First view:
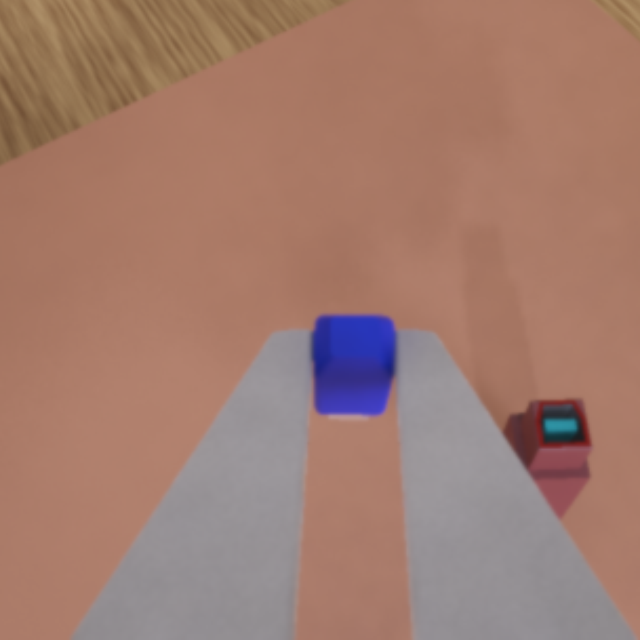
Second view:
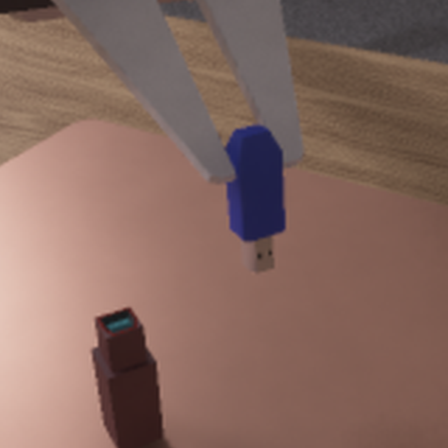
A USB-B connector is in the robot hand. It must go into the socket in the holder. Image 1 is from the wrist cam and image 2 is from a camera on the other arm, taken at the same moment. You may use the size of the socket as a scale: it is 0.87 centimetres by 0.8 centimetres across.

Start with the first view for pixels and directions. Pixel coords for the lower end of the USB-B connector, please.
(348, 401)

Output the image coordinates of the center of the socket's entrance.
(561, 423)

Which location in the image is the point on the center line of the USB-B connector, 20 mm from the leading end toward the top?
(351, 373)

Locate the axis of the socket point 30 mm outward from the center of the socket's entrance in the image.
(593, 365)

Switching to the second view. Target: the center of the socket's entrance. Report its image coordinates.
(118, 321)

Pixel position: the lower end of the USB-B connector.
(260, 266)

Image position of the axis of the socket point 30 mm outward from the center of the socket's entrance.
(106, 234)

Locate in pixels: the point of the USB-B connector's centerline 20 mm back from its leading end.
(256, 205)

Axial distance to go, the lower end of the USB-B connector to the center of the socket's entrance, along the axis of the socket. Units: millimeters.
6.6 mm

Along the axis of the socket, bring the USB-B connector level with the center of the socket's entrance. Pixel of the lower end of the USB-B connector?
(259, 283)

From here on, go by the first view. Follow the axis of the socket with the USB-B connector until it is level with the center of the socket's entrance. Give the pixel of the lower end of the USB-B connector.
(348, 413)

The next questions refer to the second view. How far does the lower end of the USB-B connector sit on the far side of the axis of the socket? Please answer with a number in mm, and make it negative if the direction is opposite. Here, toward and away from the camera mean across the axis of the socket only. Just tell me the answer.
14.1

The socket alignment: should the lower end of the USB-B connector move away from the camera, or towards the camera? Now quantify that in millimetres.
14.1 mm towards

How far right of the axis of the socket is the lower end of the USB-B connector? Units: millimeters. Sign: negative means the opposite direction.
42.0

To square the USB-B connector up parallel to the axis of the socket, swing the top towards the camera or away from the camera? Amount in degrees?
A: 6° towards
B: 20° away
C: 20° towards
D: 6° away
A

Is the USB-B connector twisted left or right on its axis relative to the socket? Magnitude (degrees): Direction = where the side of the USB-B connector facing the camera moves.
2° left

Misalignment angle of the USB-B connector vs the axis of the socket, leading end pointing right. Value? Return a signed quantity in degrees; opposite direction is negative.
3

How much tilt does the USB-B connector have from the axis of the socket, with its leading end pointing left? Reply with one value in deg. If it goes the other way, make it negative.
-3
